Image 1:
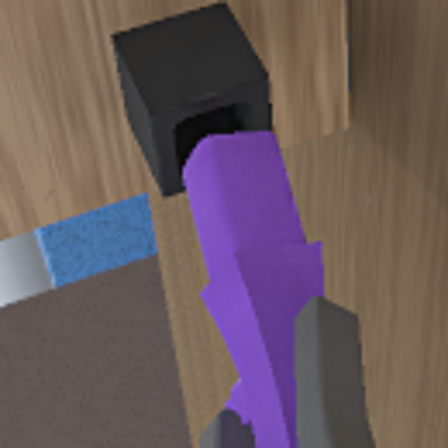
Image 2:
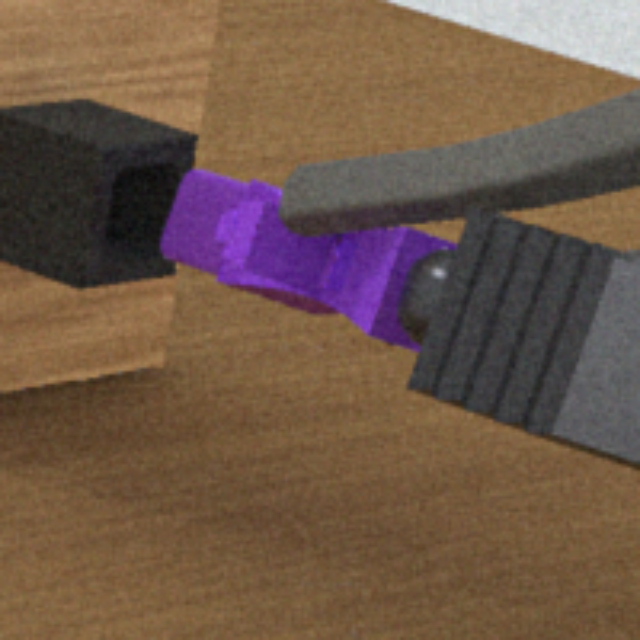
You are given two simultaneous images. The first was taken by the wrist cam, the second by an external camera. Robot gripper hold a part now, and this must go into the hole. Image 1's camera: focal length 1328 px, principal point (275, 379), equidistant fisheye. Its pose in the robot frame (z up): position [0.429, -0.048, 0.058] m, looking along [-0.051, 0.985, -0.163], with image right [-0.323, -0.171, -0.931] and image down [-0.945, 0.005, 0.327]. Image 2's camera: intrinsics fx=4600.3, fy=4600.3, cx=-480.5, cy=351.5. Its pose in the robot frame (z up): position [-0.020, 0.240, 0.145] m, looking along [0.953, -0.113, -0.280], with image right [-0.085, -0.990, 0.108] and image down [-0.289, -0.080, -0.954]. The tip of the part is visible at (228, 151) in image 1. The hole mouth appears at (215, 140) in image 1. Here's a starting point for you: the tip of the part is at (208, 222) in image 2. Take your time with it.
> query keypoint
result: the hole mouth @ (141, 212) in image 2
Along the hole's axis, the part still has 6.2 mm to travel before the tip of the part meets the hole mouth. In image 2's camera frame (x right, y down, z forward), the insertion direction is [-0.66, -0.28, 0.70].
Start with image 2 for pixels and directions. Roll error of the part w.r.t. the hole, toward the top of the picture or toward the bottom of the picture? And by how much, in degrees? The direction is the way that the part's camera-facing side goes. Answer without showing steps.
up, 17°
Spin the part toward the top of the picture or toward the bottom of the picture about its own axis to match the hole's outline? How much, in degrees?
down, 17°
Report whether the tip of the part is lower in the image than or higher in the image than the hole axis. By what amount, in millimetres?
higher, 1.4 mm
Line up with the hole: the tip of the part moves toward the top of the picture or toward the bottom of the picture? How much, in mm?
down, 1.4 mm
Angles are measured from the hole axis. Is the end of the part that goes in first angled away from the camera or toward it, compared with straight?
away
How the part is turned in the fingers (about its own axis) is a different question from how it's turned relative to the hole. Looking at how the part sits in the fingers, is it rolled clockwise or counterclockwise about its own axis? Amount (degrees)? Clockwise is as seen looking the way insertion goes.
counterclockwise, 22°
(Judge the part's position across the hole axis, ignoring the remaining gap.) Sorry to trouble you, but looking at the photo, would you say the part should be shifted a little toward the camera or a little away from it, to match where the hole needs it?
toward
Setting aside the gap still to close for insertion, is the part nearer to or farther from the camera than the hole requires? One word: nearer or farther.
farther
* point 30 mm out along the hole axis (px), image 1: (303, 310)
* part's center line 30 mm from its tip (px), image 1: (290, 380)
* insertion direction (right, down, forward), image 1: [-0.36, -0.76, 0.54]
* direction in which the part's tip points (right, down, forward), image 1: [-0.25, -0.94, 0.24]
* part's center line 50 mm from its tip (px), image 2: (465, 307)
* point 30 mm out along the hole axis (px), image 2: (359, 288)
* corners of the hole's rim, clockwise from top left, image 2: (115, 168), (181, 160), (166, 256), (100, 265)
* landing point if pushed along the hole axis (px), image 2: (164, 207)
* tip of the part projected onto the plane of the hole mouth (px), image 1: (211, 119)
